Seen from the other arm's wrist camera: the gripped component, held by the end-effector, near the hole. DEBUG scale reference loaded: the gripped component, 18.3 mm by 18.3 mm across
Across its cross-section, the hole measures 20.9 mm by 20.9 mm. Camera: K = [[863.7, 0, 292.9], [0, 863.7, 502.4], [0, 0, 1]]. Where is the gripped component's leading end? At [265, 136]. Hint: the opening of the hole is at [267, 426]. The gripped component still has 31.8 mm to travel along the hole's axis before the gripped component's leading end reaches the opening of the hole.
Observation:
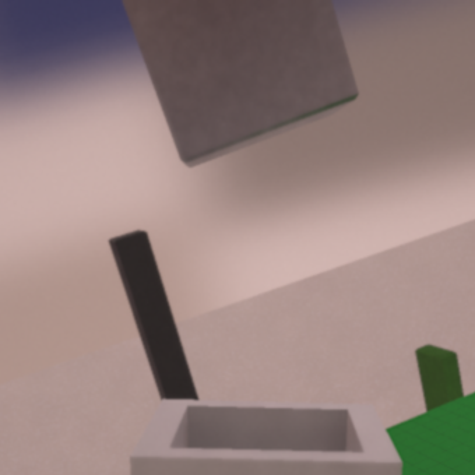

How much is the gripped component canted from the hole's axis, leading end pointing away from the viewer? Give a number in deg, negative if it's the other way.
+2
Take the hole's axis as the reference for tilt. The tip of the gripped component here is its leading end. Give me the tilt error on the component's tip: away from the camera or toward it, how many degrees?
Away from the camera, 2°
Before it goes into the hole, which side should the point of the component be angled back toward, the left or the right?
It should be angled back toward the left.
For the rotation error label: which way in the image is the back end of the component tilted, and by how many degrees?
Left, 21°
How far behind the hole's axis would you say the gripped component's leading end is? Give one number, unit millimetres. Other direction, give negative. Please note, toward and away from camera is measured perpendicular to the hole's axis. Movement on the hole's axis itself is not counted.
0
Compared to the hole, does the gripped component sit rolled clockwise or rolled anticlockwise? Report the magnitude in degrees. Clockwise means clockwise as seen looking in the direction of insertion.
anticlockwise, 4°
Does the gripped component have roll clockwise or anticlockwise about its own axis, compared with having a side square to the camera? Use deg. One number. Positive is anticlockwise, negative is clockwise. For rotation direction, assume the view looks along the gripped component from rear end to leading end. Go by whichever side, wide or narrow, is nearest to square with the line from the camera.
+4
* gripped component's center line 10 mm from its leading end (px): [232, 37]
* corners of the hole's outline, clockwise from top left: [187, 405], [348, 409], [364, 452], [169, 448]
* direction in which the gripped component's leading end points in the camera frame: [0.33, 0.88, 0.35]
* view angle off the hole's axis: 76°
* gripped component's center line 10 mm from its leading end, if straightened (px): [267, 31]
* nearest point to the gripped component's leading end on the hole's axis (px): [273, 136]
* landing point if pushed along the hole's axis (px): [260, 426]
